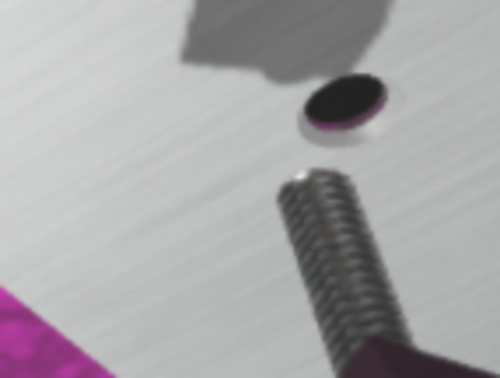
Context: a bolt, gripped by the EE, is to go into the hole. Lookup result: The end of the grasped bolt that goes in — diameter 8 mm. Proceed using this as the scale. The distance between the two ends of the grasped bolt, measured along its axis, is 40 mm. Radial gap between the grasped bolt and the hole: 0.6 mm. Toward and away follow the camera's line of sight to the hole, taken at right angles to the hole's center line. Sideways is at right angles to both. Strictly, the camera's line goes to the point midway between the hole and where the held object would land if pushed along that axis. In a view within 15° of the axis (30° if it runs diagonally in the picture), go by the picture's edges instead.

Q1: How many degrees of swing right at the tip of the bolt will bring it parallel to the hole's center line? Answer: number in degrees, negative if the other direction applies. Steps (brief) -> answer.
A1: Tip at (314, 190)
10 mm back along its center line: (347, 282)
If it were straight, that would be at (356, 278)
The difference has a component of 10.2 px left
At about 10.88 px/mm, that's 10.2 / 10.88 = 0.9 mm
Its tail end leans asin(0.9 / 10) = 5° that way, so its tip points right
Answer: -5
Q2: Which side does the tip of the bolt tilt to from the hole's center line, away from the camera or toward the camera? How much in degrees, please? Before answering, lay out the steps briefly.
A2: If it were straight, the bolt would be seen about 56° from end-on
It's seen about 57° from end-on
Its tail end leans 57 - 56 = 1° away from the camera, so its tip points toward the camera
Answer: 1° toward
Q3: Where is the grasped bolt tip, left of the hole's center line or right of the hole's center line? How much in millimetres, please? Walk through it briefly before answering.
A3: Tip at (314, 190), hole at (350, 111)
Gap along the axis ≈ 11.6 mm
Pushed straight in, it lands at (271, 99)
Its miss has a component of 66.2 px left
Scale that way ≈ 9.62 px/mm
Offset = 66.2 / 9.62 = 6.9 mm
Answer: 6.9 mm left
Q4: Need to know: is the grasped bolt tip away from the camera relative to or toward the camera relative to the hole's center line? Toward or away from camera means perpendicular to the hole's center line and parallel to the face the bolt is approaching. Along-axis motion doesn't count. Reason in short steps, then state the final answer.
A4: Tip at (314, 190), hole at (350, 111)
Gap along the axis ≈ 11.6 mm
Pushed straight in, it lands at (271, 99)
Its miss has a component of 40.7 px toward the camera
Scale that way ≈ 6.11 px/mm
Offset = 40.7 / 6.11 = 6.7 mm
Answer: toward
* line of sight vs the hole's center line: 54°
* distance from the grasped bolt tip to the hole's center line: 9.6 mm
